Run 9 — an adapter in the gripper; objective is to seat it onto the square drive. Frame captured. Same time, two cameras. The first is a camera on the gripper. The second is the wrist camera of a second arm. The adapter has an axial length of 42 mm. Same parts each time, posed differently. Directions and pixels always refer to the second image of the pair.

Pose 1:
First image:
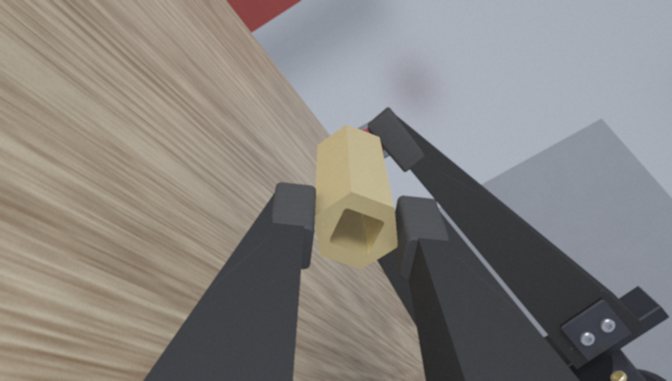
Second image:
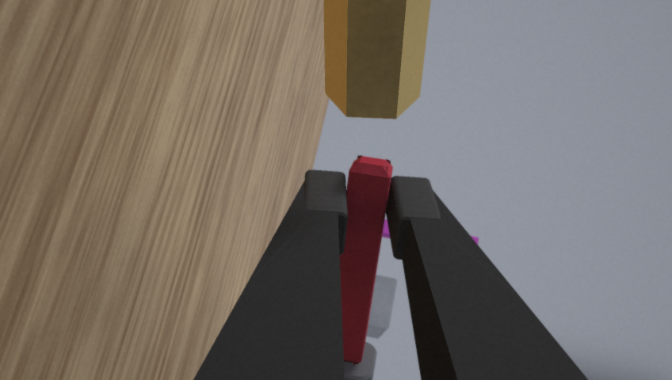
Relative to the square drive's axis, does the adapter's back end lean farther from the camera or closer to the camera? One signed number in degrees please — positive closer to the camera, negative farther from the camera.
21.6

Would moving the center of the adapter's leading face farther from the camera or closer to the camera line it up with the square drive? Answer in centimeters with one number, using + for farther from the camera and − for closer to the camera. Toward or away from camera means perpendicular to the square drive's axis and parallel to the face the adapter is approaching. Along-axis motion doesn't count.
0.08

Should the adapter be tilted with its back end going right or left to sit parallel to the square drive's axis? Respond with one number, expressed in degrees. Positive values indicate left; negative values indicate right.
-4.2

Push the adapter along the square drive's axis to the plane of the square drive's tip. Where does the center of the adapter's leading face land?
(363,160)

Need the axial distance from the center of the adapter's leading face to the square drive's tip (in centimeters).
1.48 cm

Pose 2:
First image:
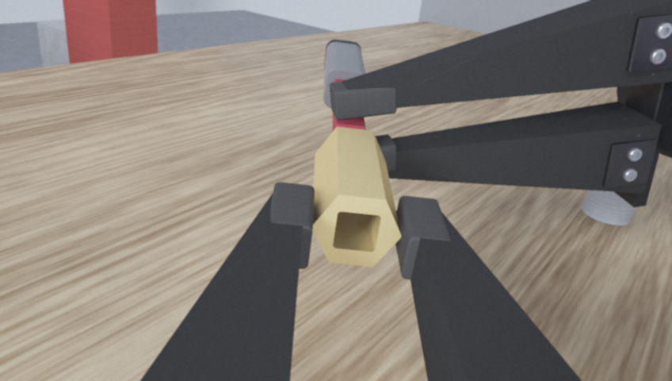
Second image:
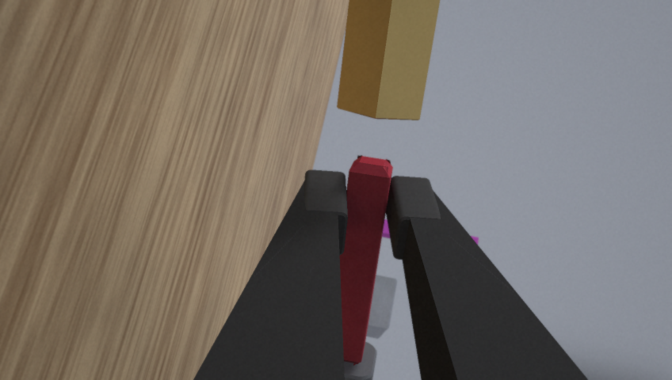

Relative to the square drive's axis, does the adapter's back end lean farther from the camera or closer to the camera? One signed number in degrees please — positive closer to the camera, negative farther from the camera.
0.0

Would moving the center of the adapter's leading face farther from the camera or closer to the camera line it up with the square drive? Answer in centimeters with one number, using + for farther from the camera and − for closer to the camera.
0.00

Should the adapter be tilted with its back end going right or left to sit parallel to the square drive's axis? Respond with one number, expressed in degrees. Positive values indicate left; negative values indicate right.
0.0

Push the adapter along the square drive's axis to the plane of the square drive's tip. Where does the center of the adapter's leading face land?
(372,160)

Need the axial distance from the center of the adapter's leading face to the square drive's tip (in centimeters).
1.19 cm
